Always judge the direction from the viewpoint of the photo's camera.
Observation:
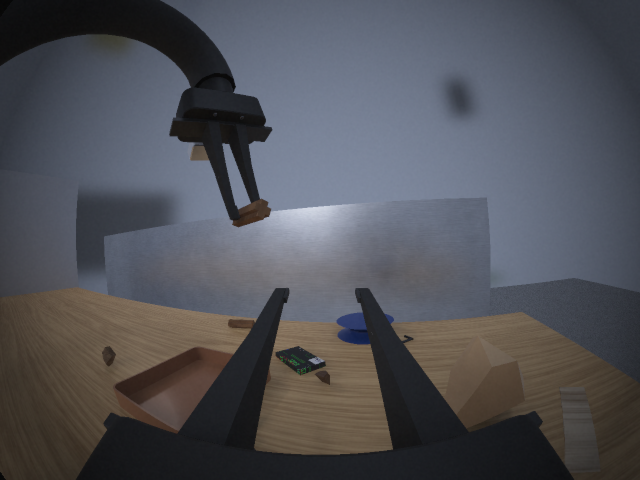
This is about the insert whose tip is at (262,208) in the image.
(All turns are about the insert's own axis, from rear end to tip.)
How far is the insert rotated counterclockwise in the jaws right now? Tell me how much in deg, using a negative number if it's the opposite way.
-26.0
